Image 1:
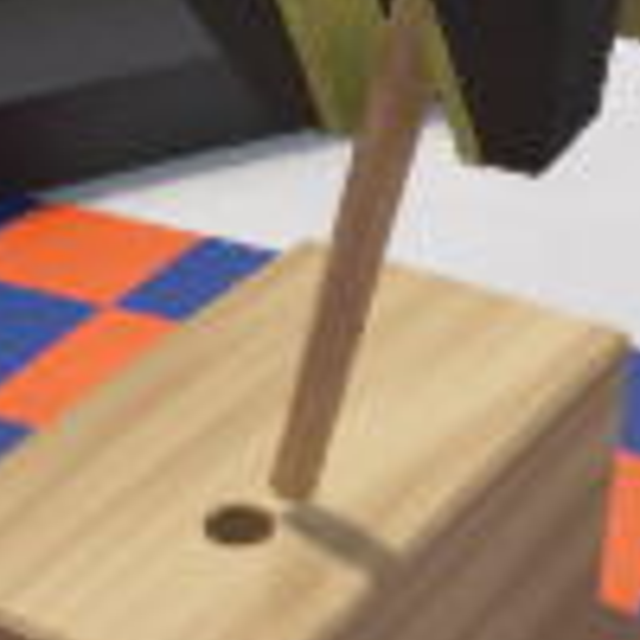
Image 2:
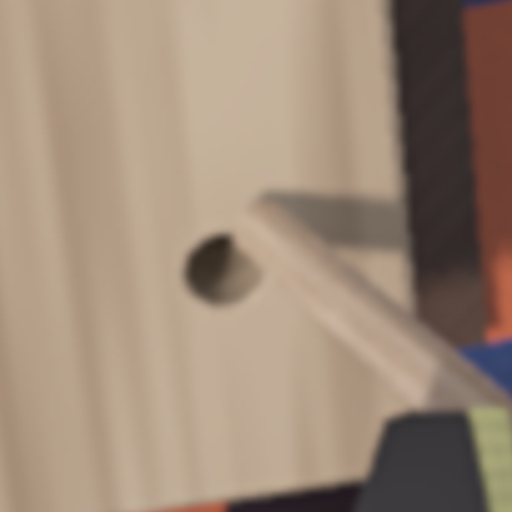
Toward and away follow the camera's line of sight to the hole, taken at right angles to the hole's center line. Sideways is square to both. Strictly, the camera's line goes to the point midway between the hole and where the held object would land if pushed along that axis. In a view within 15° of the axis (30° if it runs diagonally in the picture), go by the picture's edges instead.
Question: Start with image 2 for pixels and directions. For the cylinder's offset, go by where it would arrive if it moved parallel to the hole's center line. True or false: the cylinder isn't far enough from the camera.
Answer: True

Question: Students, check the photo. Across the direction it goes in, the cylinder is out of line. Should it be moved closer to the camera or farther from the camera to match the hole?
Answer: Farther

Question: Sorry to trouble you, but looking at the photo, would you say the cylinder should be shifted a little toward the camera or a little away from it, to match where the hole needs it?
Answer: away

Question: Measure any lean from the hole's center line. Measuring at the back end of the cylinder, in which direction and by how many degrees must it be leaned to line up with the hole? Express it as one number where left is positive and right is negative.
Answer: +15°

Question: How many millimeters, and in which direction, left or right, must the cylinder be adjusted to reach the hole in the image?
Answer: 3 mm, left
